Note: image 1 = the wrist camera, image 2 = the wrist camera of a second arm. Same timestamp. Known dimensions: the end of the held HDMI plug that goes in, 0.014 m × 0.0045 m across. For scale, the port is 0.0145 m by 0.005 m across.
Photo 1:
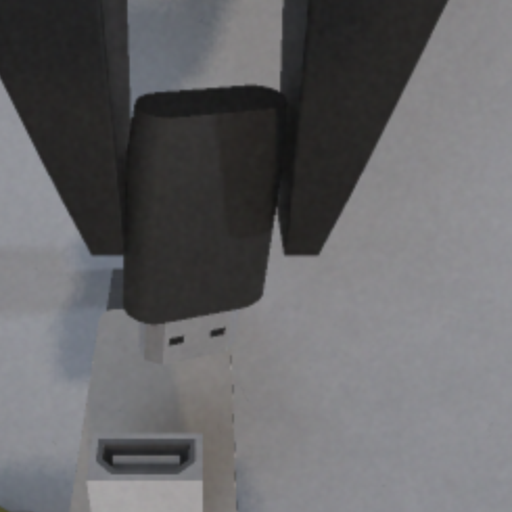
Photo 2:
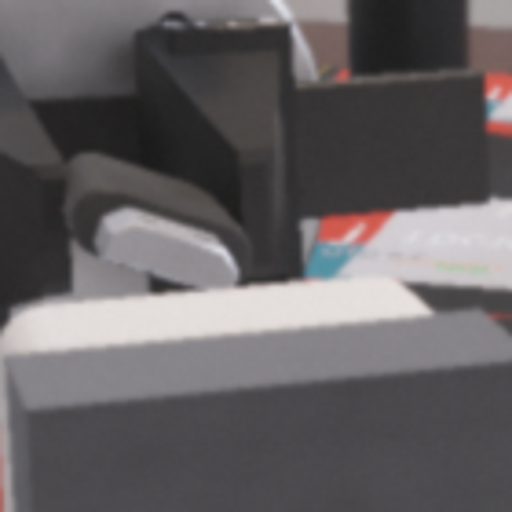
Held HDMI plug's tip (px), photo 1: (189, 349)
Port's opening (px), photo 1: (146, 456)
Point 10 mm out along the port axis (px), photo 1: (143, 418)
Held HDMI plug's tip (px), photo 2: (173, 257)
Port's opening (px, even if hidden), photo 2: (151, 362)
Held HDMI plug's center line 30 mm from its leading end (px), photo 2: (143, 209)
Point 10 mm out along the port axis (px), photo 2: (131, 328)
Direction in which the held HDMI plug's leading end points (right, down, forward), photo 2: [0.17, 0.18, -0.97]
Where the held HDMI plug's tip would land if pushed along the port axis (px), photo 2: (234, 337)
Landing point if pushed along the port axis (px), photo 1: (191, 464)

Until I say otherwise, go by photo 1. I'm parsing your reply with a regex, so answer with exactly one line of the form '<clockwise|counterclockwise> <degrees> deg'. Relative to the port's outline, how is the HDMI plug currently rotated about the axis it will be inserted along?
counterclockwise 21.6 deg

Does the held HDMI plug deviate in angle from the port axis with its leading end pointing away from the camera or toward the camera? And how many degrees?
Toward, 4.6 deg

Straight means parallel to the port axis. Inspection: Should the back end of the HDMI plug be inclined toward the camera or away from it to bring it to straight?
The back end should be inclined 4.6° toward the camera.

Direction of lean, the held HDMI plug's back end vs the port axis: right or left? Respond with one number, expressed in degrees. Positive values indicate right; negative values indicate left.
5.0

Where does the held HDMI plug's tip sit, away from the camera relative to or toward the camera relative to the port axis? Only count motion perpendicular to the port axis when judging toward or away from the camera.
Toward

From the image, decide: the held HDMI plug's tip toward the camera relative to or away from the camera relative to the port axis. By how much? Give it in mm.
Toward, 2 mm
